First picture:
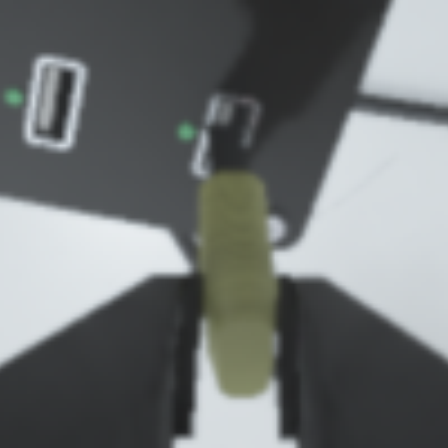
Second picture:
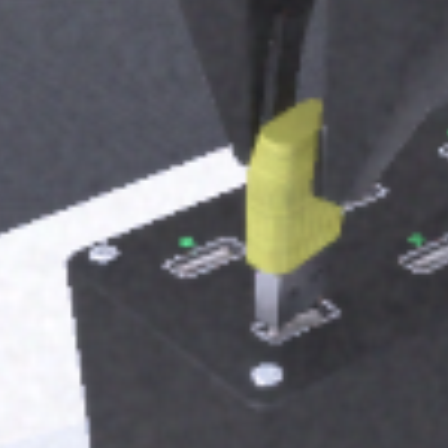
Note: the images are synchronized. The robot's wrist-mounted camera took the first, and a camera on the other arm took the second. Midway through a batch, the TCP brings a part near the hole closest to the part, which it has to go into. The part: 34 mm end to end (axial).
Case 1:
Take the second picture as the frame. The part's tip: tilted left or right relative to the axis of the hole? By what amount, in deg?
3° left

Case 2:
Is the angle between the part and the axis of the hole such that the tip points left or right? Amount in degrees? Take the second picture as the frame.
3° left
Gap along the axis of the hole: 2.9 mm
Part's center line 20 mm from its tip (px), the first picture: [235, 270]
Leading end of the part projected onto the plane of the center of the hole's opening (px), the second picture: [291, 322]

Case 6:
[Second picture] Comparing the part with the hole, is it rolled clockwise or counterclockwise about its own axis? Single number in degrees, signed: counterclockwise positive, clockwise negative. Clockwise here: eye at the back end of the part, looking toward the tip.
13

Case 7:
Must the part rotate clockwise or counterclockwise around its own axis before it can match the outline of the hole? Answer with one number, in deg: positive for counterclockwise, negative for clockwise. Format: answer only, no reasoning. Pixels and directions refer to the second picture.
-13
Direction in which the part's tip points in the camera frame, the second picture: [-0.16, 0.71, 0.69]
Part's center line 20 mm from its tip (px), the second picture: [296, 201]
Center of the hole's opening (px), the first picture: [226, 138]
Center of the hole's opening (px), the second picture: [296, 320]

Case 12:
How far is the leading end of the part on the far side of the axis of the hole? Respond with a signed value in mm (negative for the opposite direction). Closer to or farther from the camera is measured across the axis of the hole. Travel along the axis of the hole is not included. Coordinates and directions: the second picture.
-0.6

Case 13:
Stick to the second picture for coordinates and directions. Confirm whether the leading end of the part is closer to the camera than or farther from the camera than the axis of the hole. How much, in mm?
0.6 mm closer
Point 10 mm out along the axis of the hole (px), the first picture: [223, 188]
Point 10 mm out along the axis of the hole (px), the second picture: [294, 266]
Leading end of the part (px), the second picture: [291, 307]
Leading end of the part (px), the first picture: [223, 158]
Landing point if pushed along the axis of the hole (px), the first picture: [224, 144]
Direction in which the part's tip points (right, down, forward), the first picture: [-0.10, -0.68, 0.72]

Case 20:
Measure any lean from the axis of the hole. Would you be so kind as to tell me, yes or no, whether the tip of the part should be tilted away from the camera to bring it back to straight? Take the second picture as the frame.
No

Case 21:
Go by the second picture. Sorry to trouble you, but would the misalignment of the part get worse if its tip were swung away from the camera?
Yes

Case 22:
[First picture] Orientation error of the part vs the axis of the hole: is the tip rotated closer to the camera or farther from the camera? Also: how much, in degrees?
2° closer
